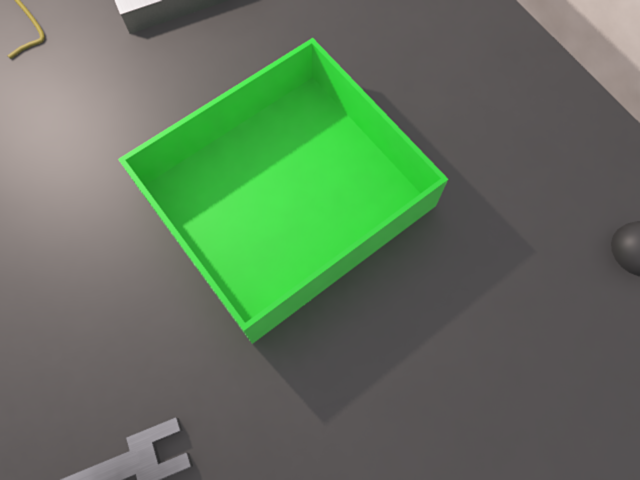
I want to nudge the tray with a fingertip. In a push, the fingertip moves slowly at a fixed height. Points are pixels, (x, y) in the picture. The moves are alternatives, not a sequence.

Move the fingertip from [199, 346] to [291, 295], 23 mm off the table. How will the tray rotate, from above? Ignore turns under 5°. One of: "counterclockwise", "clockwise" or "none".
counterclockwise

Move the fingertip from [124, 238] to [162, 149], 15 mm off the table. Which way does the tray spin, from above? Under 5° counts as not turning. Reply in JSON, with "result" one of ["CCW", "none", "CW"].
{"result": "CW"}

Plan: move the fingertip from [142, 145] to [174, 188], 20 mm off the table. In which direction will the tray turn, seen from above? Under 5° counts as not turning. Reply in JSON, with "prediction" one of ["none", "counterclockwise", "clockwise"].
{"prediction": "counterclockwise"}
